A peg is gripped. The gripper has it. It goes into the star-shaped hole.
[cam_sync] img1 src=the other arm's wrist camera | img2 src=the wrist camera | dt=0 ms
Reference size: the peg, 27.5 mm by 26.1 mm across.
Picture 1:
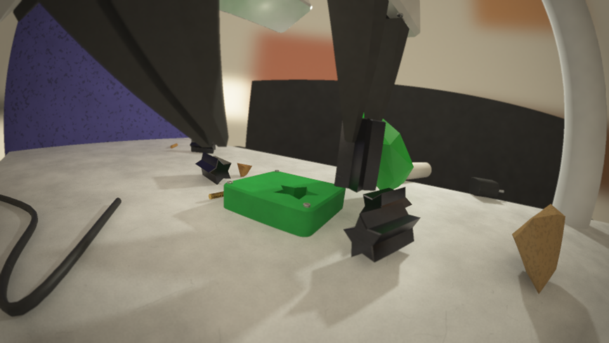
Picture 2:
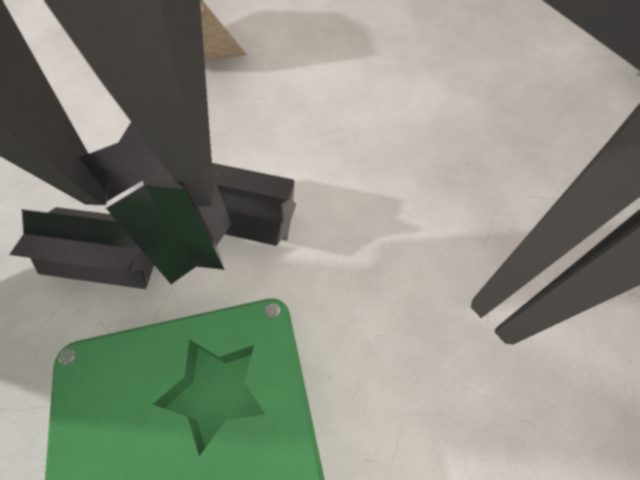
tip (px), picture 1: [354, 187]
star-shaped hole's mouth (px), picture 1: [296, 191]
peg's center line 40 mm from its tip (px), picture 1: [362, 126]
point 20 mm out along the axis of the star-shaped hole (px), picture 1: [298, 165]
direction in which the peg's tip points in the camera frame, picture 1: [-0.11, 0.98, 0.18]
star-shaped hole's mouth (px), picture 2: [212, 389]
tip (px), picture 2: [193, 246]
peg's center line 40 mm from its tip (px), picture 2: [147, 170]
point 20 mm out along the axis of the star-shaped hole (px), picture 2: [194, 378]
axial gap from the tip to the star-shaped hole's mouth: 13.3 mm
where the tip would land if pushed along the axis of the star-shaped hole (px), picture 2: [203, 263]
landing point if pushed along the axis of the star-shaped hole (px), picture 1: [351, 205]
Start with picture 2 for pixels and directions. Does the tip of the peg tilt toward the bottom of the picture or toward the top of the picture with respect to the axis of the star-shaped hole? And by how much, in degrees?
0°
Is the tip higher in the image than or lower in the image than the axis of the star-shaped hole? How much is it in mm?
higher, 42.4 mm
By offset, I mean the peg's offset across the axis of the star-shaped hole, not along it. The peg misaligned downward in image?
No
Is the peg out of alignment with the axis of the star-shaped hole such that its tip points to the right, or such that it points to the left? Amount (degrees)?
0°
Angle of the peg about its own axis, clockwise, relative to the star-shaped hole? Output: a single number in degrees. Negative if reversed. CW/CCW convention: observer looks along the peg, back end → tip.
14
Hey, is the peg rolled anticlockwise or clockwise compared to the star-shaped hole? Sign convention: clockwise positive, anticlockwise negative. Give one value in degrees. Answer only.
14
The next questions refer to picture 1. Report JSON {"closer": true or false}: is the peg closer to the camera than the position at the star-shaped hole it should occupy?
{"closer": true}
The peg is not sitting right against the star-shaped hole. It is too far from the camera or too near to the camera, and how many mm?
Too near to the camera, by 16.6 mm.
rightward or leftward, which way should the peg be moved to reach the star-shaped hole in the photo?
leftward
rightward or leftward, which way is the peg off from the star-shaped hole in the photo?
rightward
